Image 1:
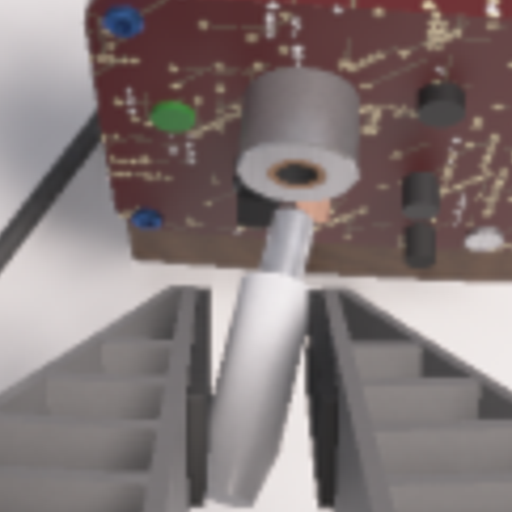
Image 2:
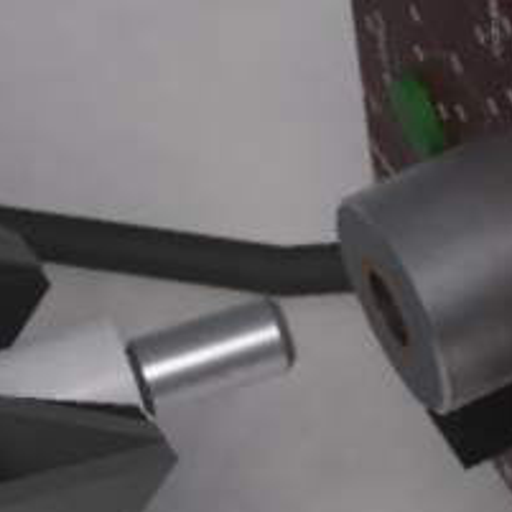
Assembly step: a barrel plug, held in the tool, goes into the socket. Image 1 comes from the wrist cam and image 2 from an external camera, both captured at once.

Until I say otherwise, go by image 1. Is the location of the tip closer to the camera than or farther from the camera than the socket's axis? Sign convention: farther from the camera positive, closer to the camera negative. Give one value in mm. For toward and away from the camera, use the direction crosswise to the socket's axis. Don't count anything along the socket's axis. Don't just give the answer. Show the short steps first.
Image 1: tip at (294, 214), socket at (297, 174)
Image 2: tip at (286, 330), socket at (388, 309)
Let g be the gap along the axis, d the offset away from image 1's camera, and s the offset to the right in image 1
s ≈ 0.0 mm
In image 1 it looks 5.2 mm out along the axis: 0.87 g + 0.5 d = 5.2
In image 2 it looks -1.6 mm across the axis (down is positive): 0.58 d + 0.82 s = -1.6
Solving: g = 7.6 mm, d = -2.8 mm
Answer: -2.8
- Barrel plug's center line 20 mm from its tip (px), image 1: (262, 354)
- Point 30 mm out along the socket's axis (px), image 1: (285, 383)
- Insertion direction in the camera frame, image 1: [0.03, -0.77, 0.63]
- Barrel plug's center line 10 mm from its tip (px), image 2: (145, 377)
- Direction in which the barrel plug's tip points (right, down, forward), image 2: [0.93, -0.33, 0.17]
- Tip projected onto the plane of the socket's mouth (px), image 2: (385, 284)
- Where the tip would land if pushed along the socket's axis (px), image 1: (297, 164)
